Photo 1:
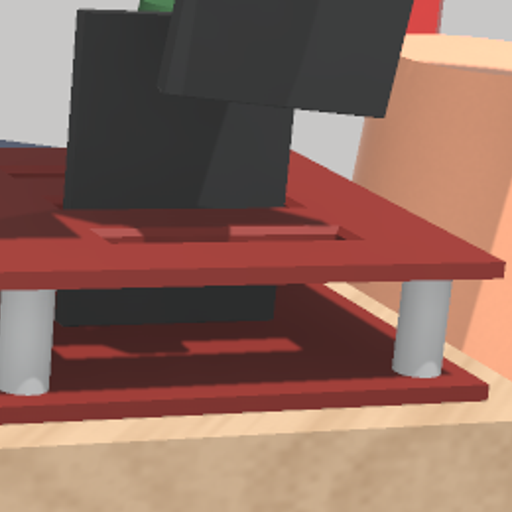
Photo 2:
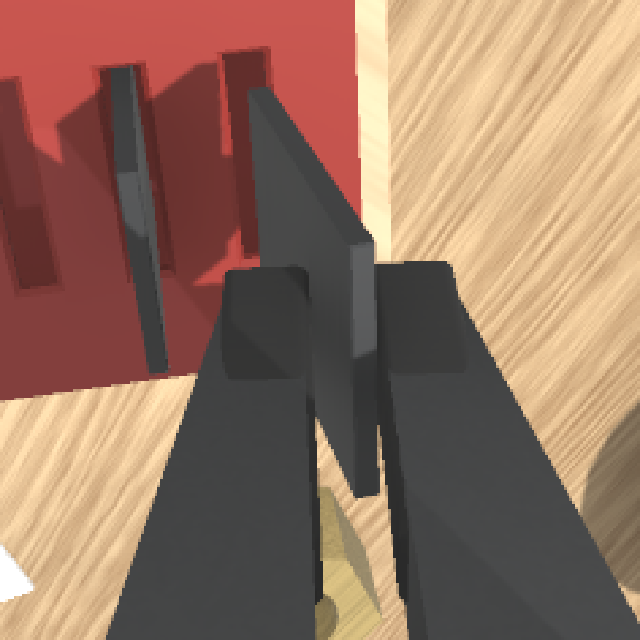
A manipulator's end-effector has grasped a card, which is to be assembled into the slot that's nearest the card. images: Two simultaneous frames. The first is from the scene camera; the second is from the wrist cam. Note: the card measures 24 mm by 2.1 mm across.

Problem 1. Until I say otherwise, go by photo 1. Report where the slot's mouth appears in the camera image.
[229, 234]
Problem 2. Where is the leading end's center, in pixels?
[272, 104]
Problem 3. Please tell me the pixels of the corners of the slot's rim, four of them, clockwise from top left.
[97, 230], [336, 227], [356, 238], [115, 241]
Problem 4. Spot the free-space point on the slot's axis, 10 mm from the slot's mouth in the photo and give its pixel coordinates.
[238, 134]
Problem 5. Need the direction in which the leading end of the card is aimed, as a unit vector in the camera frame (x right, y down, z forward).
[-0.24, 0.88, 0.41]
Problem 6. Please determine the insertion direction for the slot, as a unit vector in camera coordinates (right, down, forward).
[-0.11, 0.93, 0.35]
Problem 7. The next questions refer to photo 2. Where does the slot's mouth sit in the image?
[253, 163]
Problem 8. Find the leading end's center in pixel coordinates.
[265, 199]
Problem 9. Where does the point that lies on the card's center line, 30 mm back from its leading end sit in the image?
[357, 365]
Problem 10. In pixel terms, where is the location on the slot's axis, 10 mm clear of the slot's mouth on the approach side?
[265, 211]
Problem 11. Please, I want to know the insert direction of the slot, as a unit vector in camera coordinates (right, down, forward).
[-0.14, -0.56, 0.82]
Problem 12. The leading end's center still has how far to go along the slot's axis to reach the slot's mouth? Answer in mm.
13.0 mm
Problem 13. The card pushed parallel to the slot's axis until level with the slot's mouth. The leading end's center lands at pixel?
[250, 136]
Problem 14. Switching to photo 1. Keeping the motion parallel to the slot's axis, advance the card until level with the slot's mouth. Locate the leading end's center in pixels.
[259, 233]
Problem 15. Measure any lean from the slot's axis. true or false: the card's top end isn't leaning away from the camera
true
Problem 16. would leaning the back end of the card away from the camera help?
yes
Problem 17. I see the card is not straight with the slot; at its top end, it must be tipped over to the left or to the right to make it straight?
It must be tipped to the left.
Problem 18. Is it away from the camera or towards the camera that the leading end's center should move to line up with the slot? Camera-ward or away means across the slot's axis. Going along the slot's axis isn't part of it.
Towards
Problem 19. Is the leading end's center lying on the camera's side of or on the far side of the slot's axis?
Far side
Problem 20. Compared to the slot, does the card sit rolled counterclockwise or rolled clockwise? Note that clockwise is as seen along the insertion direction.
Clockwise
